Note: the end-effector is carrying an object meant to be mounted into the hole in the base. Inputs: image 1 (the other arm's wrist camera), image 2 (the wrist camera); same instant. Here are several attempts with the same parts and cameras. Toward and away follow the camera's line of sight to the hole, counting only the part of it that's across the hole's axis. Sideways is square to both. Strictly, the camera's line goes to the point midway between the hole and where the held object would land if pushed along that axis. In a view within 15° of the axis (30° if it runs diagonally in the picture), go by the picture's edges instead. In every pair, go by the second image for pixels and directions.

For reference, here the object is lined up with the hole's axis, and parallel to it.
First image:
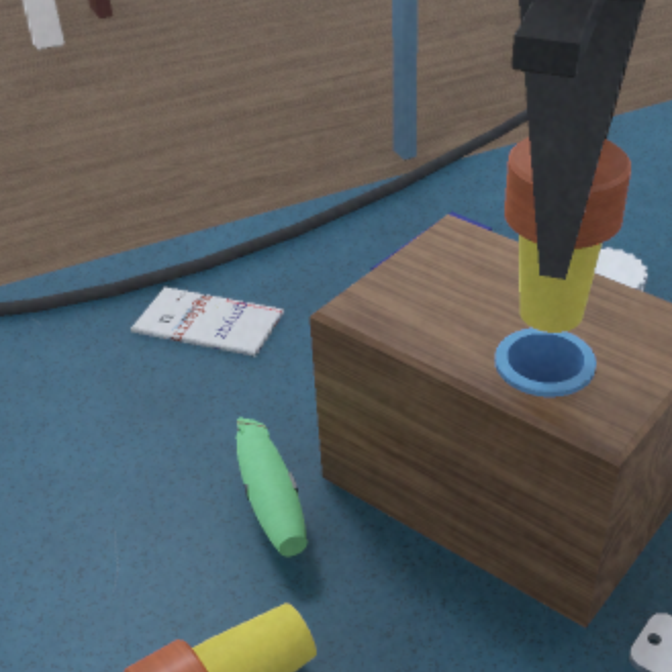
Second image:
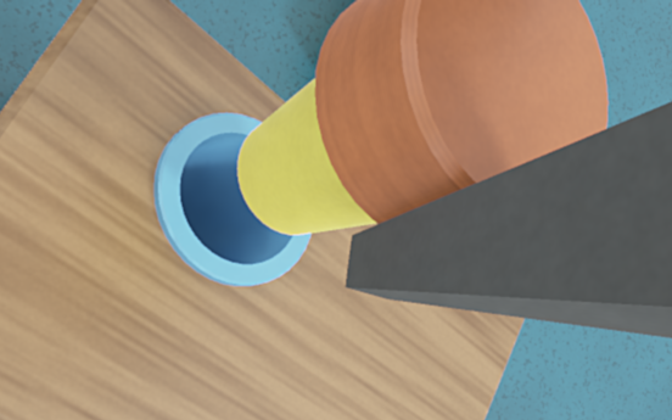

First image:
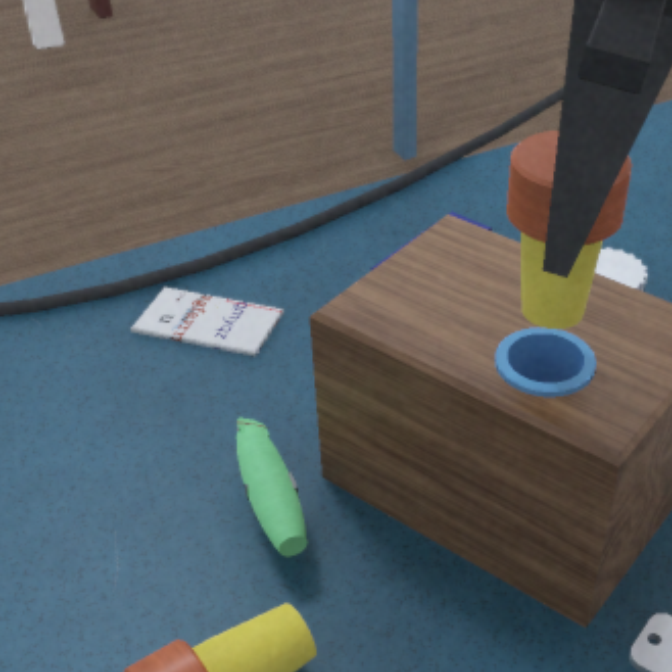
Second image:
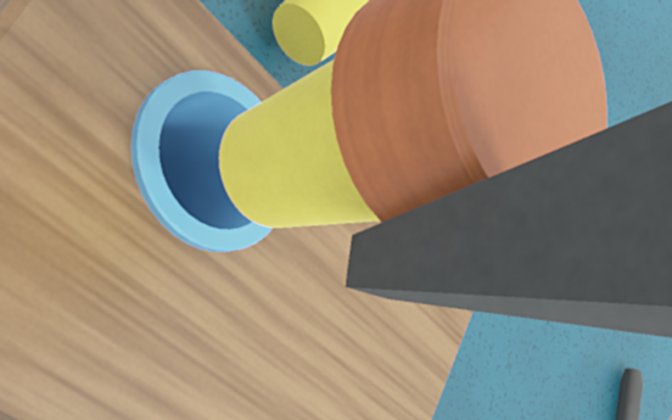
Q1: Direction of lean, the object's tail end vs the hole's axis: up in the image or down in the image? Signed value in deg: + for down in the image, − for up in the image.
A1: 0
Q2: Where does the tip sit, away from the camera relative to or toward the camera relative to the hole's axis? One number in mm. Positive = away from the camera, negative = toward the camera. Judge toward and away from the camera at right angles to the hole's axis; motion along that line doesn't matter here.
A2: -2.1
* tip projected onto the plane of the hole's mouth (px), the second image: (217, 185)
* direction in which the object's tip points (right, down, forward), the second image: [-0.69, 0.01, 0.73]
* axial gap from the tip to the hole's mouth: 13.3 mm

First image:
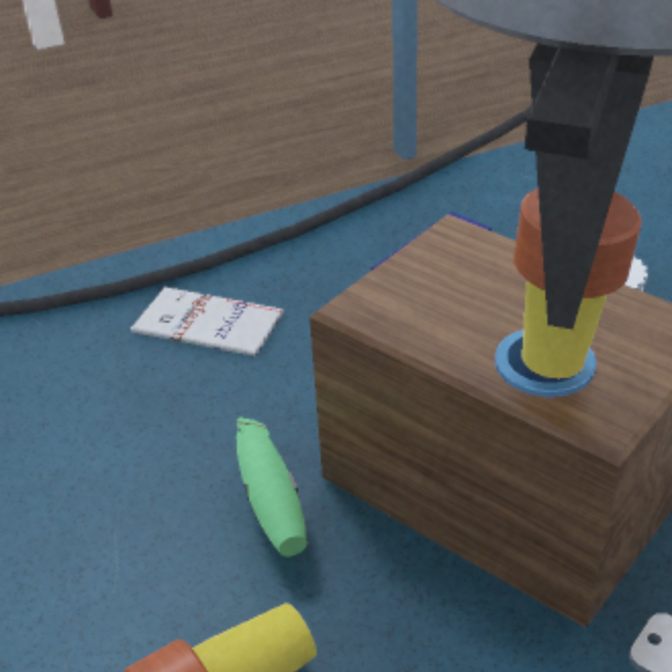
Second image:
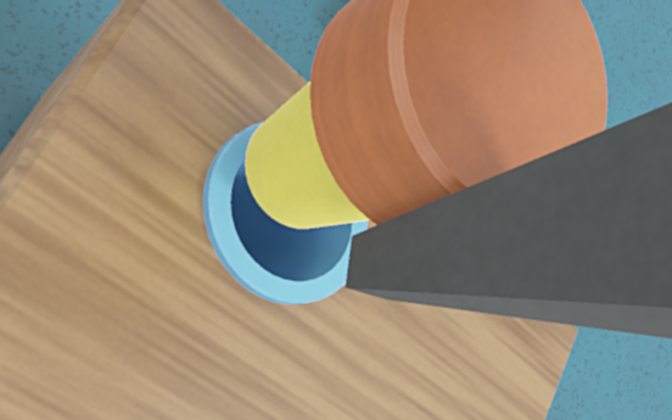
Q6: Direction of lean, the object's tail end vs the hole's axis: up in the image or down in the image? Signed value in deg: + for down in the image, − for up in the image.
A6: 0
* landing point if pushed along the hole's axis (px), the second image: (284, 177)
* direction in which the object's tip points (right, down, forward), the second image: [-0.54, 0.01, 0.84]
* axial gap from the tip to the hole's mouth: 3.9 mm

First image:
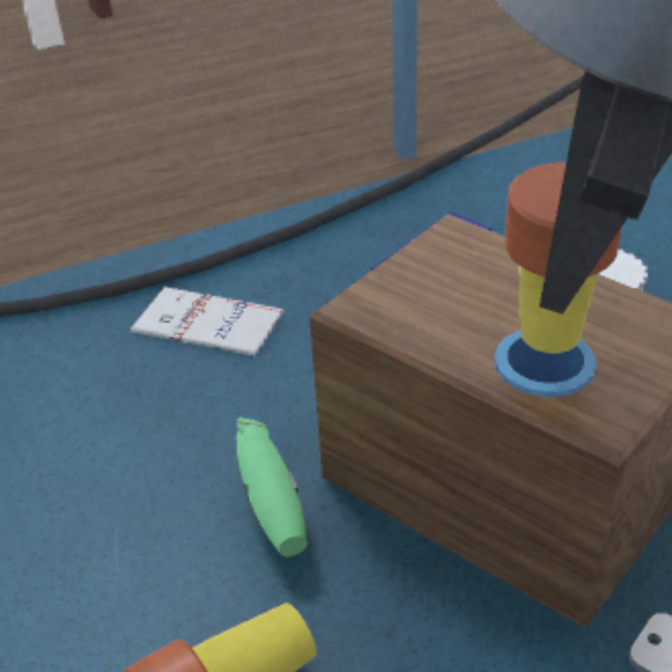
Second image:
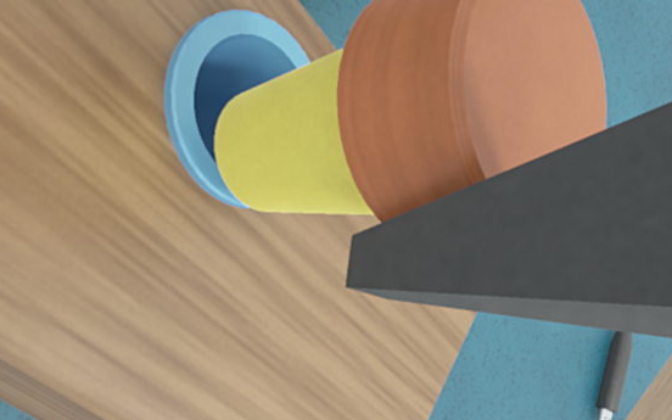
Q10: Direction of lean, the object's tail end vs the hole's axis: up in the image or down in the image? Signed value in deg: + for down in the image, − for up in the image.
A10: -3
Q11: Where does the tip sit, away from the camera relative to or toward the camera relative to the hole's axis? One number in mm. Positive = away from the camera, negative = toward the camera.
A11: -2.8
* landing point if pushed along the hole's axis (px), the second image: (247, 153)
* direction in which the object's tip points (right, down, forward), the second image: [-0.72, -0.06, 0.69]
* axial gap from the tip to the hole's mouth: 3.8 mm
